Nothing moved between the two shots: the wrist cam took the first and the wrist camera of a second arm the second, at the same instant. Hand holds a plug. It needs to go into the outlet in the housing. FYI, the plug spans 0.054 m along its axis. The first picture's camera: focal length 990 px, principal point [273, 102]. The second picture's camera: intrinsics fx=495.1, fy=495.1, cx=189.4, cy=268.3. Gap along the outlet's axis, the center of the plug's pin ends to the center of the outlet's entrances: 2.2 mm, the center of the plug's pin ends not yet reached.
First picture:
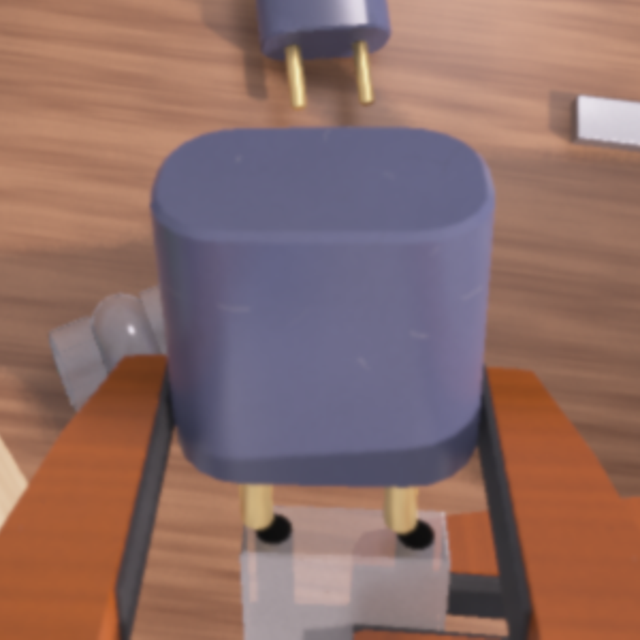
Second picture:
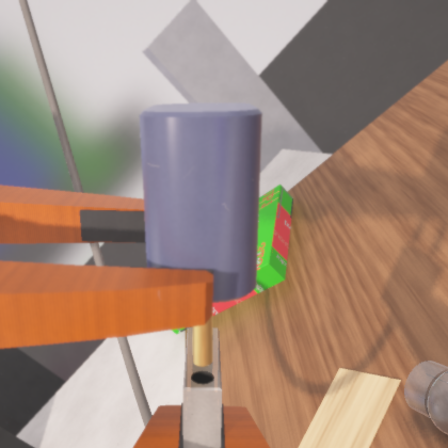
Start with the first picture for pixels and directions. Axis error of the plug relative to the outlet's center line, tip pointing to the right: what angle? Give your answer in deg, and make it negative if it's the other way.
+1
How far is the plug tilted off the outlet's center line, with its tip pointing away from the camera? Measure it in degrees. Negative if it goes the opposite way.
+1
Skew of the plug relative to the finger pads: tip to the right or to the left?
right
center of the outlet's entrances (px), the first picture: [344, 531]
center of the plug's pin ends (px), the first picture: [328, 519]
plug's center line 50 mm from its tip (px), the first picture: [321, 205]
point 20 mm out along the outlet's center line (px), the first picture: [346, 419]
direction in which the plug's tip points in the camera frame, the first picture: [0.04, 0.89, 0.46]
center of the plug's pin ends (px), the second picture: [202, 341]
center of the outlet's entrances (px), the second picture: [202, 354]
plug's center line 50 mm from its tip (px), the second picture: [201, 126]
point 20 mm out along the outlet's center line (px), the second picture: [203, 277]
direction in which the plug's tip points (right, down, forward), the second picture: [0.02, 0.93, 0.35]
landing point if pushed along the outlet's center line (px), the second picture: [202, 349]
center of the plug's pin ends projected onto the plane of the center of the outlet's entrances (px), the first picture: [328, 530]
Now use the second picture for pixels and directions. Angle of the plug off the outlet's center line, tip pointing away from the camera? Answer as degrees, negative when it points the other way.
-1
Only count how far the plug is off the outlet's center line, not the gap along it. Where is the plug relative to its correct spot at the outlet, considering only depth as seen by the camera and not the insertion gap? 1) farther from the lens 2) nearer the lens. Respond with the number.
1
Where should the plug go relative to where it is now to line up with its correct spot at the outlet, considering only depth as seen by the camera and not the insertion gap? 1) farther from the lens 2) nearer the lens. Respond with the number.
2
